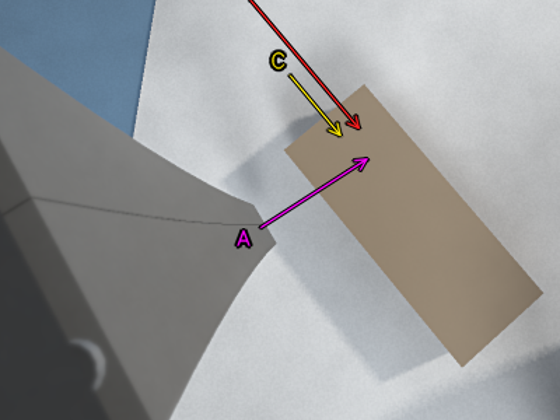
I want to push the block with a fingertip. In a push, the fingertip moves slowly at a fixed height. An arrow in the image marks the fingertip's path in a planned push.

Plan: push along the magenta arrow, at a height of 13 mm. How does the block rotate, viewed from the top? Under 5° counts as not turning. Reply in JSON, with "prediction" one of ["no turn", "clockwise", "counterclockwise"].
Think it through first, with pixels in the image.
The push goes from (260, 227) to (366, 159).
In the image, it goes mostly right.
The center of mass is at (411, 219).
The push's line passes above the center of mass.
Pushing right, above the center of mass, turns it clockwise.
Answer: {"prediction": "clockwise"}
